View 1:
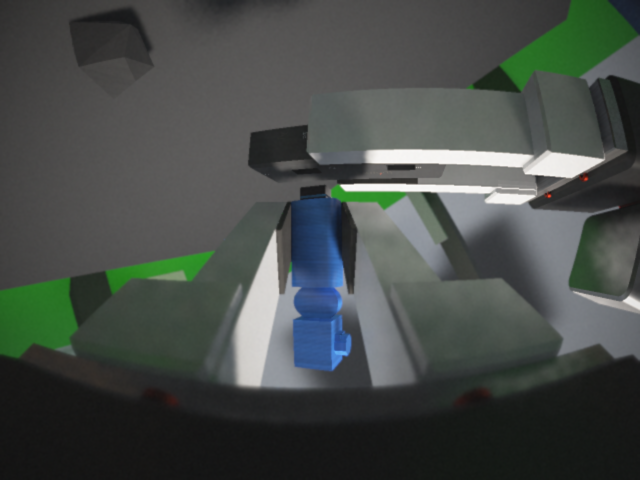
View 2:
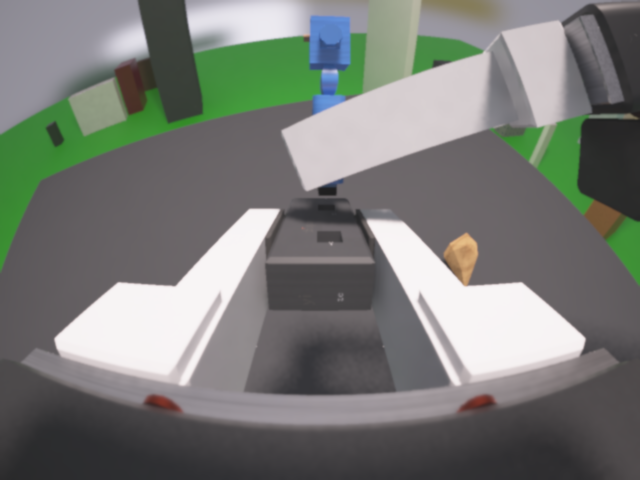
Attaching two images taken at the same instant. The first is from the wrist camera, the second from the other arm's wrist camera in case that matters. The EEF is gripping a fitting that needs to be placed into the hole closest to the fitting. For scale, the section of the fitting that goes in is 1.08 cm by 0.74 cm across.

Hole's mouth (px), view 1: (306, 171)
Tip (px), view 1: (315, 187)
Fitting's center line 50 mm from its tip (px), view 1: (317, 311)
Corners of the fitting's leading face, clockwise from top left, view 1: (300, 187), (324, 184), (330, 188), (307, 190)
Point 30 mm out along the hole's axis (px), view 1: (304, 243)
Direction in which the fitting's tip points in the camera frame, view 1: [-0.02, -1.00, 0.07]
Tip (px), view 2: (326, 193)
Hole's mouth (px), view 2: (326, 207)
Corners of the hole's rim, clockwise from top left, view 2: (318, 204), (335, 204), (336, 210), (317, 210)
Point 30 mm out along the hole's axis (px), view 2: (327, 138)
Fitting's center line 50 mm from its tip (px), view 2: (328, 73)
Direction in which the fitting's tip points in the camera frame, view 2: [-0.01, 0.92, 0.38]
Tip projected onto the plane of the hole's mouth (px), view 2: (326, 209)
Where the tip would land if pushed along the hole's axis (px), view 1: (316, 170)
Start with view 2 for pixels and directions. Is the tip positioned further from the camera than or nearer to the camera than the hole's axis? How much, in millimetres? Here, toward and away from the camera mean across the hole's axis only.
Nearer, 4.0 mm
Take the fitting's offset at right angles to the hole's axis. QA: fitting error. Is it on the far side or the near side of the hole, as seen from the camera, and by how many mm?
Near side, 4.0 mm
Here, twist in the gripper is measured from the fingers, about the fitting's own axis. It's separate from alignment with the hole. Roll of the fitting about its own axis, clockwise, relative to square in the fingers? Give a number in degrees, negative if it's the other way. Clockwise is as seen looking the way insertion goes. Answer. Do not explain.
-19.9
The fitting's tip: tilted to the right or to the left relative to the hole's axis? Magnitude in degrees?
Left, 0.6 degrees
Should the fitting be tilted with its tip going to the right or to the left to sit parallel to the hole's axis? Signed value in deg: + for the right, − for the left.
0.6
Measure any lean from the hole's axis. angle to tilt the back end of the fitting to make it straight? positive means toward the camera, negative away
-2.8°
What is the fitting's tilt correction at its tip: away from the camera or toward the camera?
The tip needs 2.8° toward the camera.
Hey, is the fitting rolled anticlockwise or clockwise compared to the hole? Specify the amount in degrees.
Anticlockwise, 2.4 degrees
